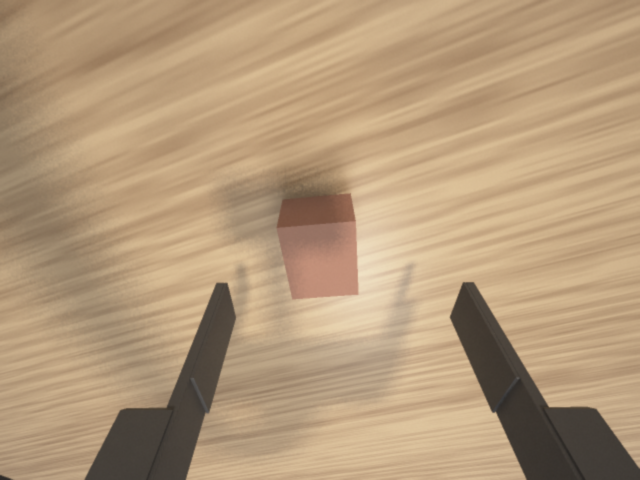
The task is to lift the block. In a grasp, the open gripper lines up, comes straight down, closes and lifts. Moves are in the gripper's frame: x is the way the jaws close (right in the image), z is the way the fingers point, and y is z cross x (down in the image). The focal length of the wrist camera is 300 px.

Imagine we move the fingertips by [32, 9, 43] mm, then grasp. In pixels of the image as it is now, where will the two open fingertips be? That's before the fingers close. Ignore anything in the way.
[312, 252] and [481, 252]

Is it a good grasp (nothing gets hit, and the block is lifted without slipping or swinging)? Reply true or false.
false

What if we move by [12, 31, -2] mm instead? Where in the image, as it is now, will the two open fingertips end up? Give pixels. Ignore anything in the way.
[268, 350] and [464, 350]

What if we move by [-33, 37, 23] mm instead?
[193, 315] and [361, 315]
